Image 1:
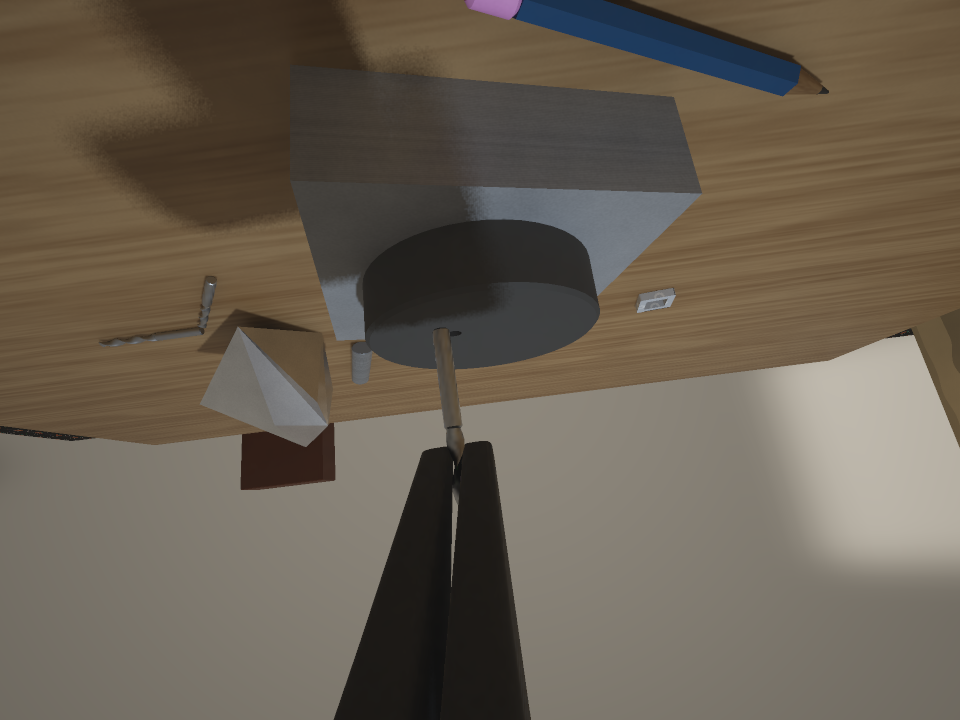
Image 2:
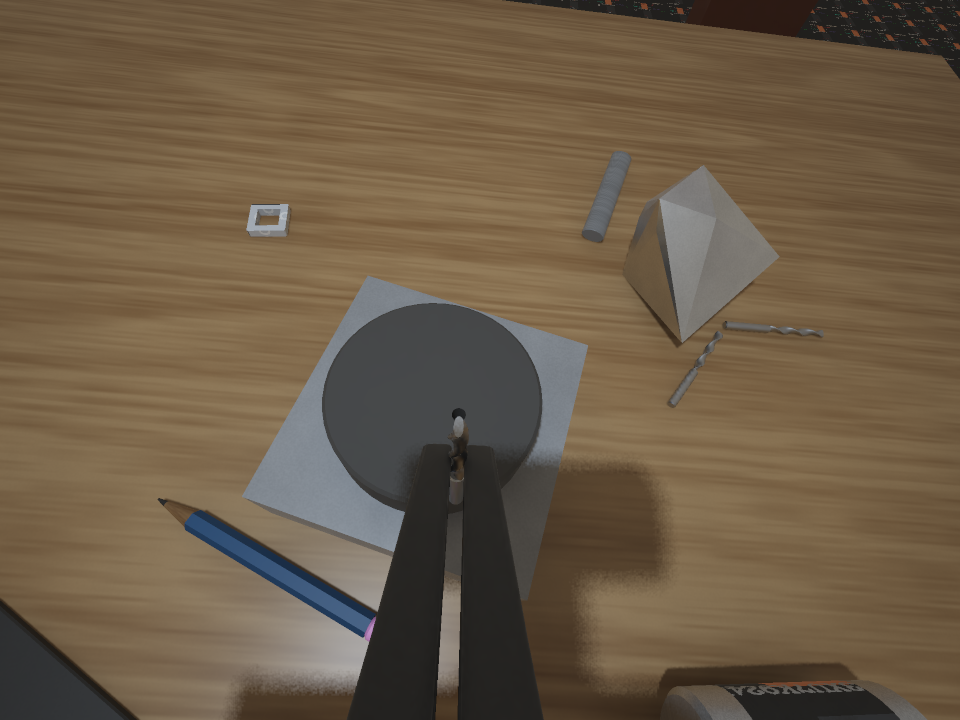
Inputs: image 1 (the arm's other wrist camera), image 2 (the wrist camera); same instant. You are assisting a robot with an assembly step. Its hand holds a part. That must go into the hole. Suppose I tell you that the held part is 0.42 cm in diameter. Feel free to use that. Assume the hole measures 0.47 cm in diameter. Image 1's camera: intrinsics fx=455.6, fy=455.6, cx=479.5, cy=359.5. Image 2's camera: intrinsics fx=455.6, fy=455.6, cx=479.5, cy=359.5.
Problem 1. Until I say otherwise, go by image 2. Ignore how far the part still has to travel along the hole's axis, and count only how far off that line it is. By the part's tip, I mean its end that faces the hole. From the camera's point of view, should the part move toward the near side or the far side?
Toward the far side.
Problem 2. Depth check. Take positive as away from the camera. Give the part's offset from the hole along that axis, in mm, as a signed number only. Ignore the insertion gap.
-28.6
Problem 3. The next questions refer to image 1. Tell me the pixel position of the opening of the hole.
(454, 333)
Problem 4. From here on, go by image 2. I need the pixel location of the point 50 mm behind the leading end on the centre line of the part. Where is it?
(458, 434)
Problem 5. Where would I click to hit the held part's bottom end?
(455, 497)
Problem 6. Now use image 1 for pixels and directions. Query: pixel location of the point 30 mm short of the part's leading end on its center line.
(457, 454)
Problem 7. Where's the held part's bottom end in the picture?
(440, 329)
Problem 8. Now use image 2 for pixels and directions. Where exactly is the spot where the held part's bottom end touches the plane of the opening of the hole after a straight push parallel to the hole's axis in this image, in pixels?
(454, 503)
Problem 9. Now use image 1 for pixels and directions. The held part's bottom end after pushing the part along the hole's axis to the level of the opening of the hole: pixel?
(437, 296)
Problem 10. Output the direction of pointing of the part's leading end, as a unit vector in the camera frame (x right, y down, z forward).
[-0.15, -0.96, 0.24]
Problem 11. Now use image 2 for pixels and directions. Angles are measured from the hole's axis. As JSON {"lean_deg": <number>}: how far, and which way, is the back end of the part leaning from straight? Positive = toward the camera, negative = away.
{"lean_deg": -2}
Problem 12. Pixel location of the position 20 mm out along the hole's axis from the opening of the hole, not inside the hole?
(461, 390)
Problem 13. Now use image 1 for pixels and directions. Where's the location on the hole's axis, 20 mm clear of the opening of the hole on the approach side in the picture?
(460, 396)
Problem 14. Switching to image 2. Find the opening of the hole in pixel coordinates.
(458, 414)
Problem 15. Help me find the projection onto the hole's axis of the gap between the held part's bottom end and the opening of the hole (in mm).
8.9 mm
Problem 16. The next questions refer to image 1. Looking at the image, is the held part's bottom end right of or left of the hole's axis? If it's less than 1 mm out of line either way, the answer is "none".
left
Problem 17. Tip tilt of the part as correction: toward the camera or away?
As correction, the tip should be tilted 2° away from the camera.
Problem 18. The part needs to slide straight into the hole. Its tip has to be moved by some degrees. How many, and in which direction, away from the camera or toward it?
2 degrees, away from the camera.
